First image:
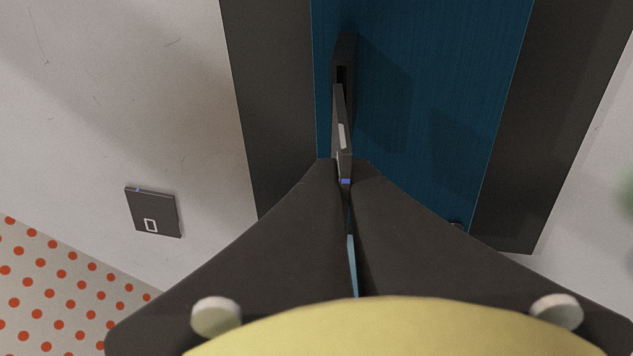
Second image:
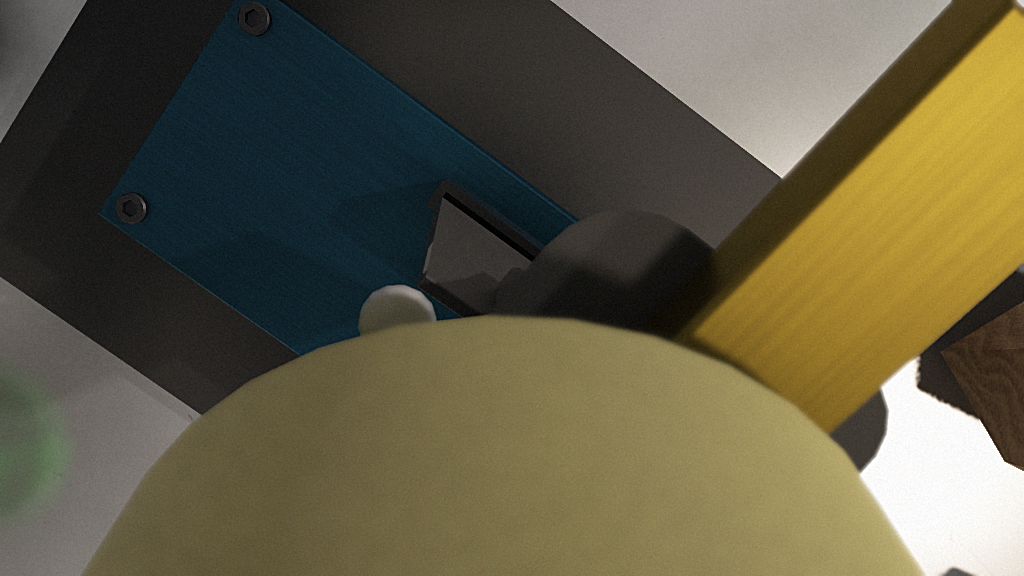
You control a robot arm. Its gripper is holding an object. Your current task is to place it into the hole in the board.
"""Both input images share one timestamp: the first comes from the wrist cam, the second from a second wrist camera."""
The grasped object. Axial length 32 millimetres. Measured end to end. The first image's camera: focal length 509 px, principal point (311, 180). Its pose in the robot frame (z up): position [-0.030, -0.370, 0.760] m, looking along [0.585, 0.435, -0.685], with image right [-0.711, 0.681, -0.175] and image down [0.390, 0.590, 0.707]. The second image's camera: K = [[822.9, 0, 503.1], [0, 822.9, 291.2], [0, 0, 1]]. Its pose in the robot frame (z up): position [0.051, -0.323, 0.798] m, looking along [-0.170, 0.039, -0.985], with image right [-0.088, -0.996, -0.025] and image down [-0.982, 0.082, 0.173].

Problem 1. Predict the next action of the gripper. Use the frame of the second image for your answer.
Tilt the object's back end 15° toward the top of the picture, pivoting on its leading end. Then slide it straight in.
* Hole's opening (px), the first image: (341, 104)
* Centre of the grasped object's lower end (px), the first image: (336, 126)
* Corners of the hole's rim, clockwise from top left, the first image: (336, 65), (346, 65), (345, 139), (337, 139)
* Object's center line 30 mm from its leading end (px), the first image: (343, 197)
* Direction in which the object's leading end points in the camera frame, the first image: [-0.01, -0.58, 0.81]
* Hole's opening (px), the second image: (497, 238)
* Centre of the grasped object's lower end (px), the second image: (496, 243)
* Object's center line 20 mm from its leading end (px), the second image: (495, 293)
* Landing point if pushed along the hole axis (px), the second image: (498, 237)
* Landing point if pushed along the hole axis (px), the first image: (340, 104)

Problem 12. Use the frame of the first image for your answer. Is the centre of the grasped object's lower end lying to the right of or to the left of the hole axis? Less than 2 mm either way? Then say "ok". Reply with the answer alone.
ok

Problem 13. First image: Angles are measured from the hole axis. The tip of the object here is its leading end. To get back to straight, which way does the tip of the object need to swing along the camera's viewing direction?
Toward the camera
